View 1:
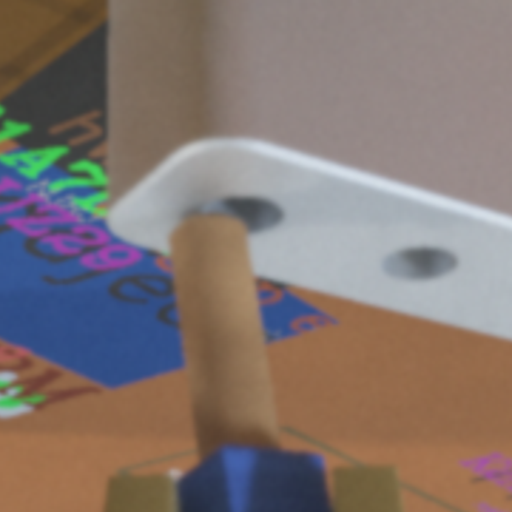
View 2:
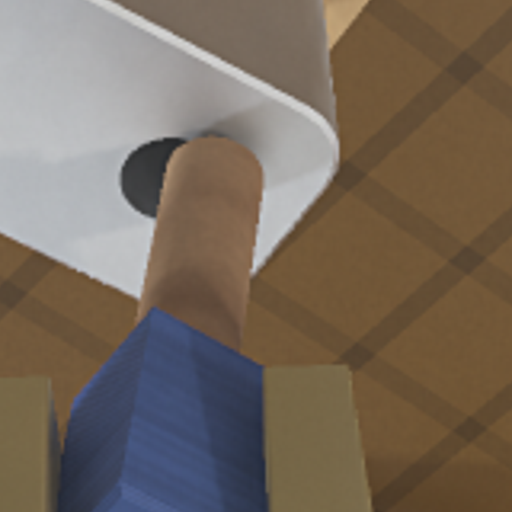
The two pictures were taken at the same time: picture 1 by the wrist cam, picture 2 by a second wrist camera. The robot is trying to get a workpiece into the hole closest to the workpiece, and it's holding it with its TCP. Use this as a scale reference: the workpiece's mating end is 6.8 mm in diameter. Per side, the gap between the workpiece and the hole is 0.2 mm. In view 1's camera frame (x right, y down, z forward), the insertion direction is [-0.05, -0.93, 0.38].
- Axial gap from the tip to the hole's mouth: 0.0004 m
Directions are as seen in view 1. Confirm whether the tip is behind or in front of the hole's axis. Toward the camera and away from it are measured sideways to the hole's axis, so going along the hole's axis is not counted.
Behind
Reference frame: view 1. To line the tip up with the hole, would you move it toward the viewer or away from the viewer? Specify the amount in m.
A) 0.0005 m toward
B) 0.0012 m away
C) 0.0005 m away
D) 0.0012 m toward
D
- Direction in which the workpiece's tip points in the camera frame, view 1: [-0.17, -0.91, 0.38]
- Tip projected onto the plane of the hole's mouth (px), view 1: (206, 222)
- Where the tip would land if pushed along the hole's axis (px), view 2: (216, 166)
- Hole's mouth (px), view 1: (242, 215)
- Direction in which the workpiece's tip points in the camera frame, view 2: [0.07, -0.62, 0.78]
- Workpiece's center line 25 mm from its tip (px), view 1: (247, 500)
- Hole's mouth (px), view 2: (171, 180)
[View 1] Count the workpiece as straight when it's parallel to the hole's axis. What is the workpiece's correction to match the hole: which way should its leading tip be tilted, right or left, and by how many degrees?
Right, 7 degrees
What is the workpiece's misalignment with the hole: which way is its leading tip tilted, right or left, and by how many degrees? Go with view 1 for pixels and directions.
Left, 7 degrees
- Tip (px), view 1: (206, 226)
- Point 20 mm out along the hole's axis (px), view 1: (247, 436)
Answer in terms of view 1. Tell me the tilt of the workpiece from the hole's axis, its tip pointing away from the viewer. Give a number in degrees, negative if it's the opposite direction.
1
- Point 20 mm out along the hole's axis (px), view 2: (172, 369)
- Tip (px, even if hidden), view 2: (216, 169)
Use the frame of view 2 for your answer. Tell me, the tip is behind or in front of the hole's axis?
In front
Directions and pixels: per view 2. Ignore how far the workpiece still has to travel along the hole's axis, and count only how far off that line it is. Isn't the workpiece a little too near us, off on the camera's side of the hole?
Yes
